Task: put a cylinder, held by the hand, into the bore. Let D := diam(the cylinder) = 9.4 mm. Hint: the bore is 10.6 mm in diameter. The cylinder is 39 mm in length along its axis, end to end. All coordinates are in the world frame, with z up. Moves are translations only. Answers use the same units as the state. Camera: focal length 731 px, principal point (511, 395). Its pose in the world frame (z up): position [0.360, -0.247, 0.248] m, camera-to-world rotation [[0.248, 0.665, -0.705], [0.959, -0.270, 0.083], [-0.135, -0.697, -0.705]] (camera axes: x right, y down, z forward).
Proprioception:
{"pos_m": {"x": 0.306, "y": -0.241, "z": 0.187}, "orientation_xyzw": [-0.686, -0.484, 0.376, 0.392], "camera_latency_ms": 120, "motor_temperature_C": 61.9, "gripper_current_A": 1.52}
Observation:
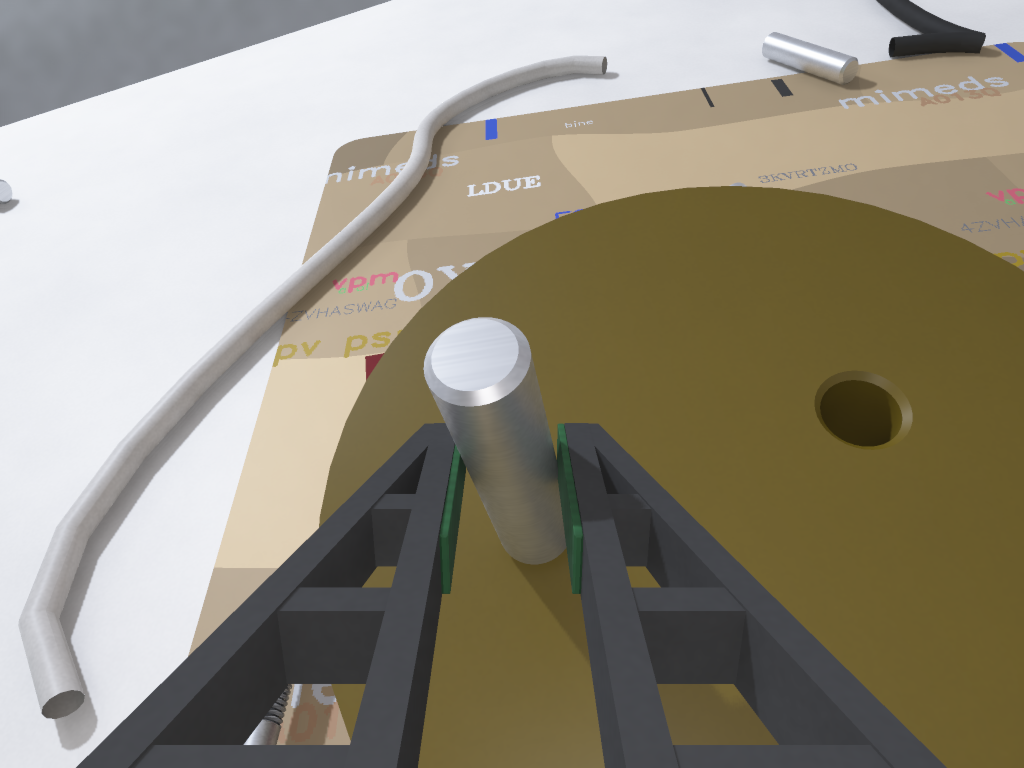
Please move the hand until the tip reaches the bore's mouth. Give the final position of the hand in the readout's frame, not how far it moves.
{"x": 0.303, "y": -0.194, "z": 0.189}

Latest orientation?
[-0.686, -0.484, 0.376, 0.392]

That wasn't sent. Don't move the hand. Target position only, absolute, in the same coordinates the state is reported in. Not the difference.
{"x": 0.306, "y": -0.241, "z": 0.187}
